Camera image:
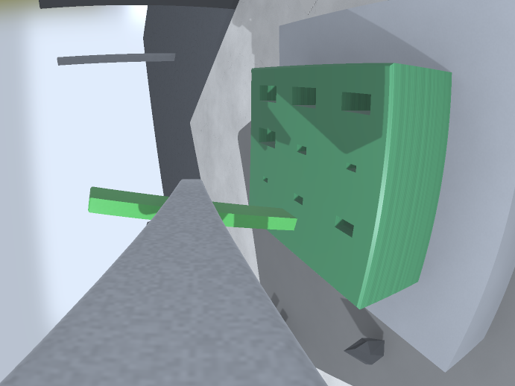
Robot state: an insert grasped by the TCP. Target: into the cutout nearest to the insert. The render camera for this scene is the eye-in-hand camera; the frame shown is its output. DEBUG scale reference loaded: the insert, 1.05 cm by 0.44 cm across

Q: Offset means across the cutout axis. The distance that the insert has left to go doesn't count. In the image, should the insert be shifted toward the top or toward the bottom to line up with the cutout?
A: Toward the bottom
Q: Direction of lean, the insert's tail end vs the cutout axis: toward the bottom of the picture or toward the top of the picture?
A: up
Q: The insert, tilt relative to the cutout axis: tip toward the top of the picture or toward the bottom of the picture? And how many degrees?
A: down, 11 deg
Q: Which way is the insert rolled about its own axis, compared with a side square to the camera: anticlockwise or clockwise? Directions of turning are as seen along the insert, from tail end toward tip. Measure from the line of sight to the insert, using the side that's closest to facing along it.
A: clockwise
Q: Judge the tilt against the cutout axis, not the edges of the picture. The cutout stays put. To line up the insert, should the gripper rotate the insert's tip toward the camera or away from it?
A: Rotate the tip 6° toward the camera.
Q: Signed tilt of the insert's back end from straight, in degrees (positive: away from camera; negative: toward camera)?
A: -6°
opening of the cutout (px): (343, 226)
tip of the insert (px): (288, 219)
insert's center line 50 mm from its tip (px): (149, 206)
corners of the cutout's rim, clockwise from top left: (336, 215), (353, 225), (352, 237), (334, 226)
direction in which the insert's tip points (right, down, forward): [0.93, 0.15, 0.32]
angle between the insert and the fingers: 74 deg
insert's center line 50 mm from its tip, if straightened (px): (147, 240)
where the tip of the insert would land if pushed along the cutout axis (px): (340, 208)
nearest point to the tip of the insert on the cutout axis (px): (292, 238)
